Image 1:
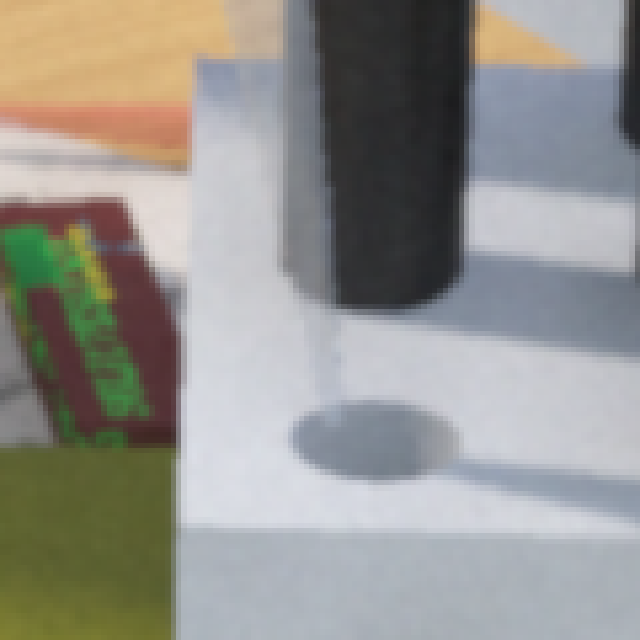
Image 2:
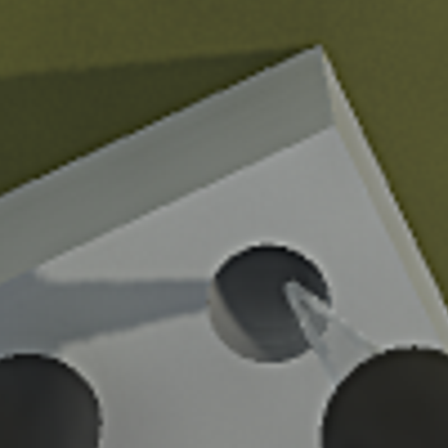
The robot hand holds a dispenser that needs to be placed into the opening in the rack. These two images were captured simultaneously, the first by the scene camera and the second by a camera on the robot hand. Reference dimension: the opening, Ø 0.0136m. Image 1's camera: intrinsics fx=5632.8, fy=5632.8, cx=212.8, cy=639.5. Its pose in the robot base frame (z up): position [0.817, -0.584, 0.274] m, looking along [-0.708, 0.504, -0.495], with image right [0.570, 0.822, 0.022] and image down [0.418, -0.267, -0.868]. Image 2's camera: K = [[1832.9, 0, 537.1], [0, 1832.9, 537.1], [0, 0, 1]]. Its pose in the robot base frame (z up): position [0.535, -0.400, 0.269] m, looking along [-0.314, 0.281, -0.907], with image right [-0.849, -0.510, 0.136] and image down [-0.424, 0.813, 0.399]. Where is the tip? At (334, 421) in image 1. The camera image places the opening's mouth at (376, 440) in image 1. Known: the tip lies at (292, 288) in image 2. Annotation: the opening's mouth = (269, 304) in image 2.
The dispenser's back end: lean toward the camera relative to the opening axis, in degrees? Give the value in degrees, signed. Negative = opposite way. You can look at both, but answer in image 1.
-3
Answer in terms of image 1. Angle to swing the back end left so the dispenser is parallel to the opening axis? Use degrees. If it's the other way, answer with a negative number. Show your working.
Tip at (334, 421)
30 mm back along its center line: (277, 61)
If it were straight, that would be at (347, 66)
The difference has a component of 70.8 px left
At about 13.31 px/mm, that's 70.8 / 13.31 = 5.3 mm
Its back end leans asin(5.3 / 30) = 10° that way, so its tip points right
Final answer: -10
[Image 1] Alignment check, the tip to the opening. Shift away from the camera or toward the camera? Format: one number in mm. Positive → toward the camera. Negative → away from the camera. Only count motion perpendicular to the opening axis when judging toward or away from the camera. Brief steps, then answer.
Image 1: tip at (334, 421), opening at (376, 440)
Image 2: tip at (292, 288), opening at (269, 304)
Let g be the gap along the axis, d the offset away from image 1's camera, and s the offset to the right in image 1
s ≈ -3.3 mm
In image 1 it looks 1.4 mm out along the axis: 0.89 g + 0.46 d = 1.4
In image 2 it looks -1.8 mm out along the axis: 0.28 g + 0.87 d + 0.4 s = -1.8
Solving: g = 2.2 mm, d = -1.3 mm
Final answer: -1.3
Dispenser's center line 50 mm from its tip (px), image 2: (408, 433)
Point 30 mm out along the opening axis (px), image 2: (270, 393)
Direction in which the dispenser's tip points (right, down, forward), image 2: [-0.32, -0.37, 0.88]
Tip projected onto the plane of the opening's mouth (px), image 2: (291, 283)
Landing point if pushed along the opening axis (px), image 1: (333, 446)
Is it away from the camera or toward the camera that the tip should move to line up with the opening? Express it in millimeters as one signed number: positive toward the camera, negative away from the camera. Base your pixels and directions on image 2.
-2.5
